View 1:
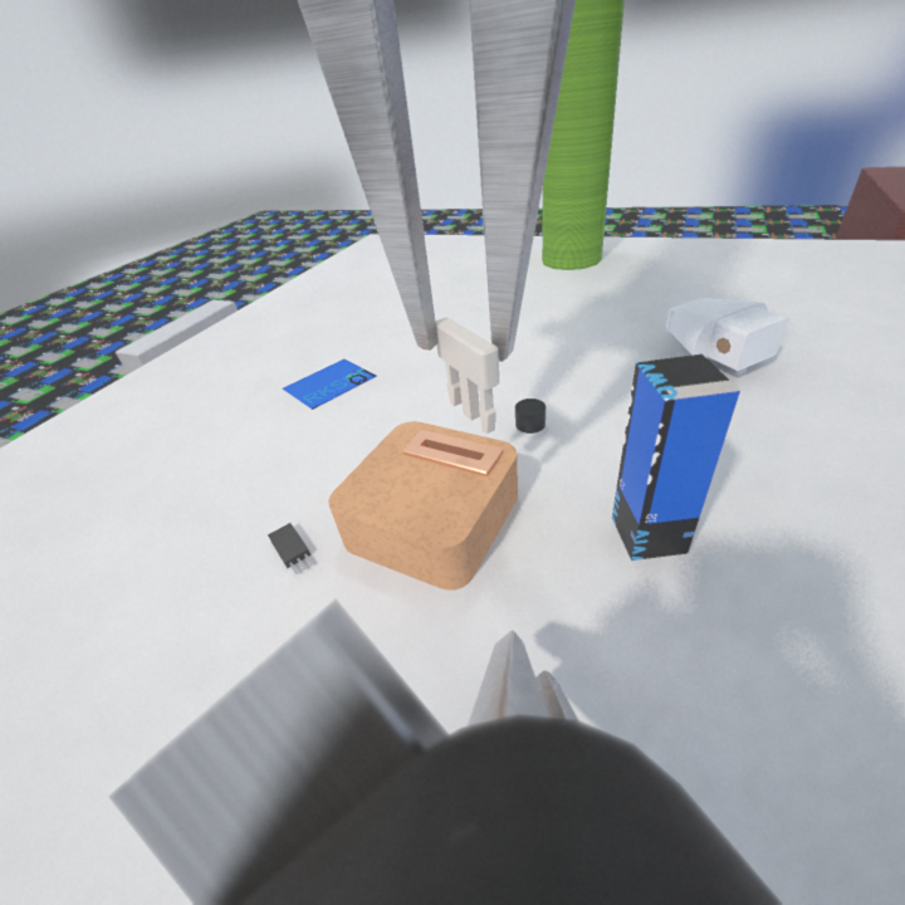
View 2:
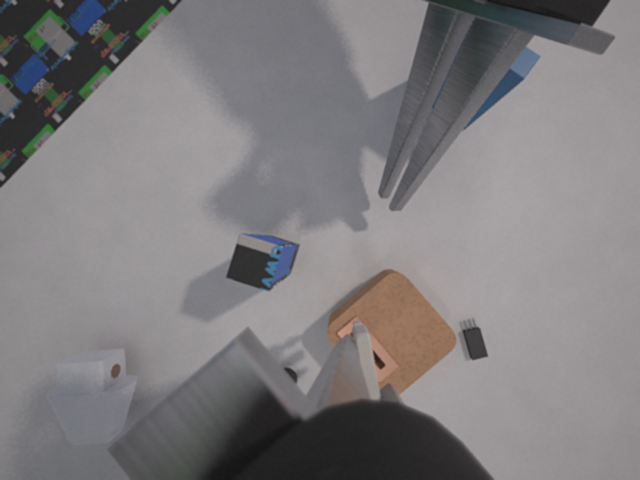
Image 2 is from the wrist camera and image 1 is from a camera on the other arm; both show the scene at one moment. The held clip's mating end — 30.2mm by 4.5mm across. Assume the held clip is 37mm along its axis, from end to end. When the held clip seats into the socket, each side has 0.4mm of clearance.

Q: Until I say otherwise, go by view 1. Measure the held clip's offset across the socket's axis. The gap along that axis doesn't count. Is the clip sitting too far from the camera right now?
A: No

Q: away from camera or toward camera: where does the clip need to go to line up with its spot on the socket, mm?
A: away from camera, 8.7 mm

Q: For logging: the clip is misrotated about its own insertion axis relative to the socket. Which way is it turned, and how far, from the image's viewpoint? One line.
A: clockwise 31 degrees

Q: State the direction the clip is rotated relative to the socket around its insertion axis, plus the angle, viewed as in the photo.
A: clockwise, 31°

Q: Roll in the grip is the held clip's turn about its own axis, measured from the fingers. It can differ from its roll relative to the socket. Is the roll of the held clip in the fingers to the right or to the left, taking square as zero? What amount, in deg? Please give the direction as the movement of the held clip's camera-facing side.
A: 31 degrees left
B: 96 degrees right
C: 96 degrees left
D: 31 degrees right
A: A
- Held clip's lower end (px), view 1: (471, 416)
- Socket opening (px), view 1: (451, 449)
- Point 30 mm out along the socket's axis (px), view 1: (444, 392)
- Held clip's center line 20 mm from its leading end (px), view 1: (467, 373)
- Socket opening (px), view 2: (367, 349)
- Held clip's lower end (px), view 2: (360, 344)
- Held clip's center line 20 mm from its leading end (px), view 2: (364, 357)
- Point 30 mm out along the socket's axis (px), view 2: (373, 369)
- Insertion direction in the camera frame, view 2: [0.04, 0.02, 1.00]
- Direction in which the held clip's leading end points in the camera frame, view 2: [0.04, 0.03, 1.00]
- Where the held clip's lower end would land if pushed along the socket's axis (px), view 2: (357, 331)
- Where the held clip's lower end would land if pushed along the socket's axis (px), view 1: (475, 459)

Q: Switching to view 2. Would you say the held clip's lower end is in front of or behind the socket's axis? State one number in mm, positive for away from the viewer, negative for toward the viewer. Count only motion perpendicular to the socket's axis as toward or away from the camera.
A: -13.0

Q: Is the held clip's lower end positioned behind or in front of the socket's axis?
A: In front
